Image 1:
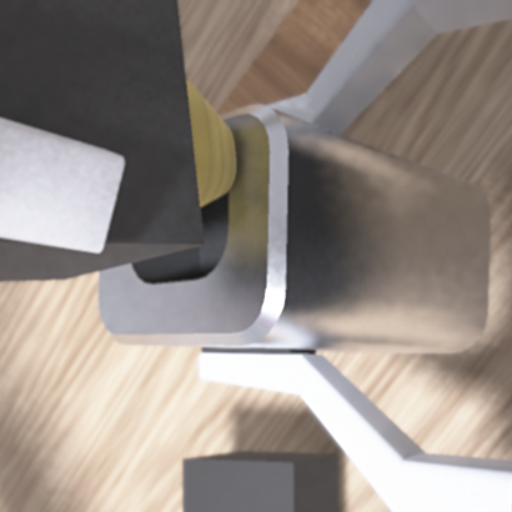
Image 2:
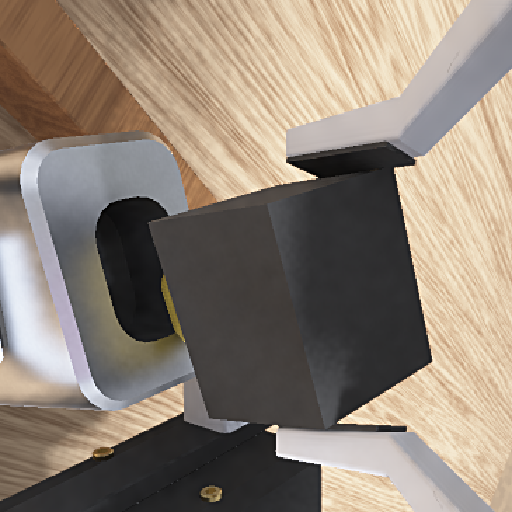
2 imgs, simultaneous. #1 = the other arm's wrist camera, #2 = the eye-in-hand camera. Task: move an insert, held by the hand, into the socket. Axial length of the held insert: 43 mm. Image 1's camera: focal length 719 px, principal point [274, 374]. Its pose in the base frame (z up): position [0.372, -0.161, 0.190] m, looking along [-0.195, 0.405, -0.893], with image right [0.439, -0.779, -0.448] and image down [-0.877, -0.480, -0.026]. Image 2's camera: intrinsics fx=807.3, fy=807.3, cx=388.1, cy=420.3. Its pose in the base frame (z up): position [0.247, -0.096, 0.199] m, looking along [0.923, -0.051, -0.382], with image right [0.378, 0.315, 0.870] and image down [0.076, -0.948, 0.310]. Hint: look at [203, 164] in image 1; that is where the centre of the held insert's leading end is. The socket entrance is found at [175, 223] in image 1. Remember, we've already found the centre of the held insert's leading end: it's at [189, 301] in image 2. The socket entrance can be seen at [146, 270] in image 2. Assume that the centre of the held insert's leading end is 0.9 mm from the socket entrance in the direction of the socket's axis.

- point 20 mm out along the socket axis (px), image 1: [59, 202]
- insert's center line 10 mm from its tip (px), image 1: [147, 158]
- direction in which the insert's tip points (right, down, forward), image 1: [0.71, -0.12, 0.69]
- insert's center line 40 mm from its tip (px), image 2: [344, 293]
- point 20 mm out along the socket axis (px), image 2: [227, 263]
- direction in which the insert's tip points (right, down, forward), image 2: [-0.78, -0.06, 0.63]
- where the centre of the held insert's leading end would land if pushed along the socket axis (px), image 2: [186, 301]
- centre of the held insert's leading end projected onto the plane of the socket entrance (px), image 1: [207, 165]

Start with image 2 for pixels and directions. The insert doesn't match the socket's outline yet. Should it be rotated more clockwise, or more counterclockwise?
It should be rotated more clockwise.

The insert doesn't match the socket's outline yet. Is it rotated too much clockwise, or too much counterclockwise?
It's rotated too much counterclockwise.

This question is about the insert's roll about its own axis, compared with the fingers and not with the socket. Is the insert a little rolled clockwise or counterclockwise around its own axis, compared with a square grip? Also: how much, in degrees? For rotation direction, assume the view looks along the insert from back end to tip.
counterclockwise, 25°

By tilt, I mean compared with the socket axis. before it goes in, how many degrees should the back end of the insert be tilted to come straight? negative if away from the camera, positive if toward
-7°

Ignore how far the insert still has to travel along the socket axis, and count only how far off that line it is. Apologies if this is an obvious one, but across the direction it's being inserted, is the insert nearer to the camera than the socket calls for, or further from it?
further
